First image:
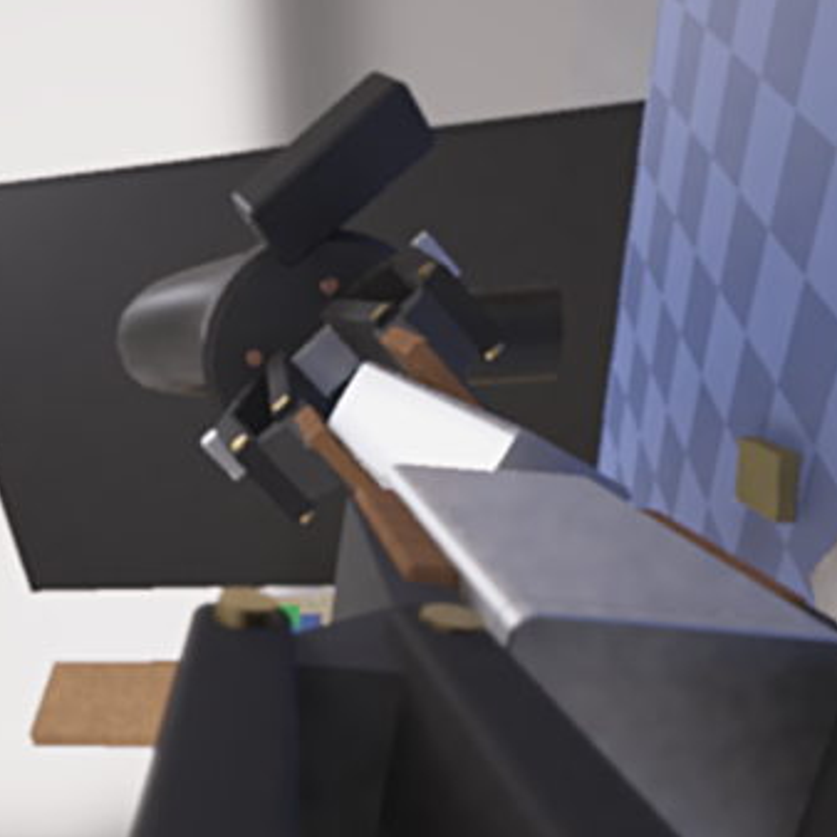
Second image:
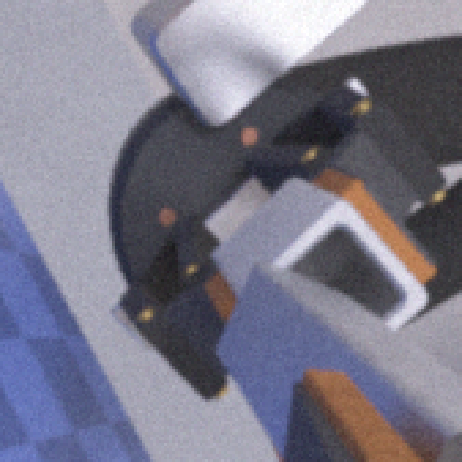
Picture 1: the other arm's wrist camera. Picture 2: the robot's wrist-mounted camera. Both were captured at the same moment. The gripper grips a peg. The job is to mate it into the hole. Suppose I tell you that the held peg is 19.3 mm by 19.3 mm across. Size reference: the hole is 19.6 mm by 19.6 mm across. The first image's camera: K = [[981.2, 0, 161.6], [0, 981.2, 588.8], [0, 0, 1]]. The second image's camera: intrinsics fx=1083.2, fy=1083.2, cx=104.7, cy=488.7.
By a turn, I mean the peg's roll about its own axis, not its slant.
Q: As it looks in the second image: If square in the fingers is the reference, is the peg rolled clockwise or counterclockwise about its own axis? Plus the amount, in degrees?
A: Clockwise, 18°
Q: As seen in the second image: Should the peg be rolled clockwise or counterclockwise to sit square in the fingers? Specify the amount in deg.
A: Counterclockwise, 18°
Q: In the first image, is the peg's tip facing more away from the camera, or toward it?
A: Toward
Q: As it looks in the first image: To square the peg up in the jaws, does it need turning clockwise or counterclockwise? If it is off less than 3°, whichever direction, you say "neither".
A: Clockwise
